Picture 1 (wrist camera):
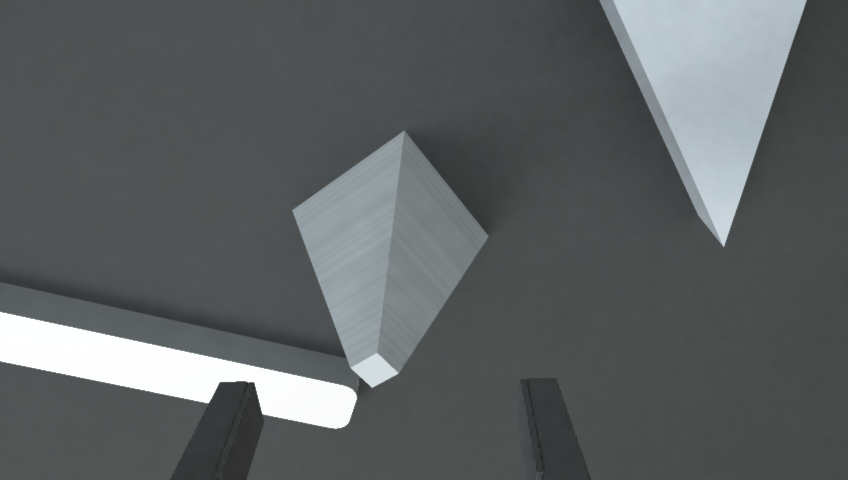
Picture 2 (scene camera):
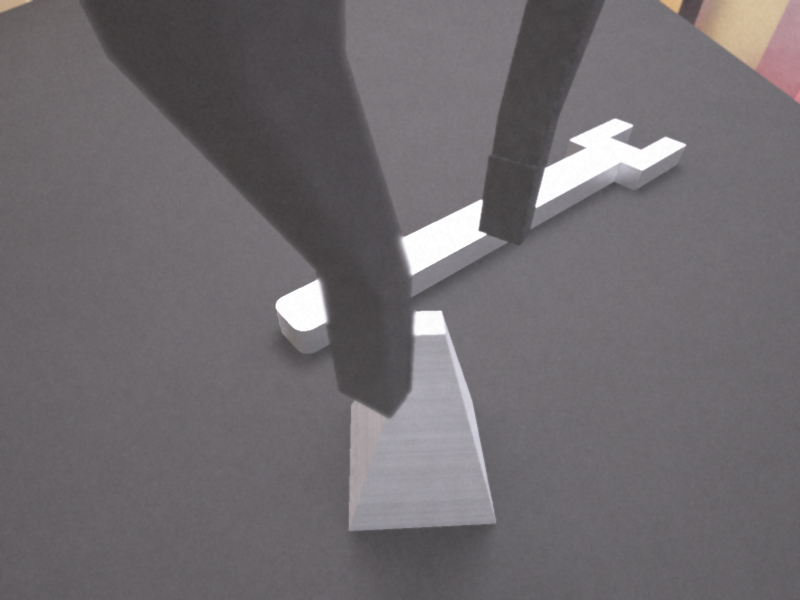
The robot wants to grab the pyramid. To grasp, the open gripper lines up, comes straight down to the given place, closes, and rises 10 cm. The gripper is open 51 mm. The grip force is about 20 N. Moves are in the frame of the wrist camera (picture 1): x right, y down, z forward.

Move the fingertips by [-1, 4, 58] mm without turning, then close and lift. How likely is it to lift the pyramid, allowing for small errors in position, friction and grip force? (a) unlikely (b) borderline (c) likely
a

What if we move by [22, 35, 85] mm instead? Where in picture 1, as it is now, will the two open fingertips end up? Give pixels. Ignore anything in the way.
[393, 434] and [541, 433]

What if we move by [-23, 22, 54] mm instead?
[232, 425] and [407, 424]

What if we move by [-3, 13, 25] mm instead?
[276, 427] and [487, 425]

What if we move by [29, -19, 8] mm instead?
[409, 299] and [652, 296]
